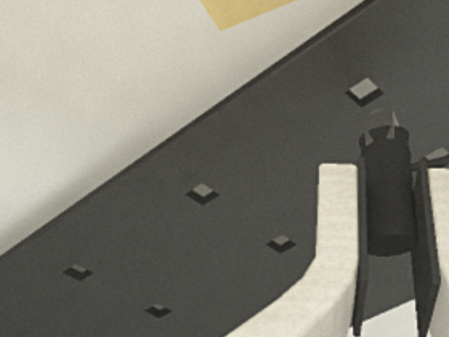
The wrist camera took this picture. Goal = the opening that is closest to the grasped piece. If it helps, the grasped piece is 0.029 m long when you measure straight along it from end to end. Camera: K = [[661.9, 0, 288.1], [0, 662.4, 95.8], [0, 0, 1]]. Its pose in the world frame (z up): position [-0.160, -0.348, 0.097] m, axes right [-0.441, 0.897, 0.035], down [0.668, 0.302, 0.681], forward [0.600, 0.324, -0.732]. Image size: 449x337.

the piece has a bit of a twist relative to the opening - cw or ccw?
cw
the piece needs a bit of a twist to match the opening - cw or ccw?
ccw
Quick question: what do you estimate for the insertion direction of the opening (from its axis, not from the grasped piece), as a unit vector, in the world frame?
[0.00, 0.00, -1.00]
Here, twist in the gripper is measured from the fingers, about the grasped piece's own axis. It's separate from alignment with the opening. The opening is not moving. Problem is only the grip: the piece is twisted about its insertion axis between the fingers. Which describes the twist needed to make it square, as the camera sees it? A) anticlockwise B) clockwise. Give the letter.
B
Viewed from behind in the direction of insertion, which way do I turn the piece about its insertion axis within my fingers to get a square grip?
Clockwise
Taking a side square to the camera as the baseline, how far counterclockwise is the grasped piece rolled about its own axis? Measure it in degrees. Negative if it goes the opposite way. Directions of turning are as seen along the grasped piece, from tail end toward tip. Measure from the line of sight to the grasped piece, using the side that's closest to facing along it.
15
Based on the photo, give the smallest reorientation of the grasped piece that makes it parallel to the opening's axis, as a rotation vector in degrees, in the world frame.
[-6, -1, 0]
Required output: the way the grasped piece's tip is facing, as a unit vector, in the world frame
[-0.03, 0.10, -0.99]
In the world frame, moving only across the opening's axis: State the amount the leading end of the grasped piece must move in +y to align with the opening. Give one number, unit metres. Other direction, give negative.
-0.0022
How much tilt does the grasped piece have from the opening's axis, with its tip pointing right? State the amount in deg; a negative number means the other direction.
5
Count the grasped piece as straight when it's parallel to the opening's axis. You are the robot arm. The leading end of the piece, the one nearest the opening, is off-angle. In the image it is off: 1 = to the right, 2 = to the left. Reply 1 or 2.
1
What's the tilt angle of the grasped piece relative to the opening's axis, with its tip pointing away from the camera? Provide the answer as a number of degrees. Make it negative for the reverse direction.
2
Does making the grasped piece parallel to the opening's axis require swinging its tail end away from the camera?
yes
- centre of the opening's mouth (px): (364, 93)
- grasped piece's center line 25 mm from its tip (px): (388, 224)
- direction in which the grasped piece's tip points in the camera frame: [0.06, -0.66, 0.74]
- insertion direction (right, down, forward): [-0.04, -0.68, 0.73]
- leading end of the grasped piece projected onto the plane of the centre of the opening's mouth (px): (378, 92)
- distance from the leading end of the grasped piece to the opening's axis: 0.0026 m
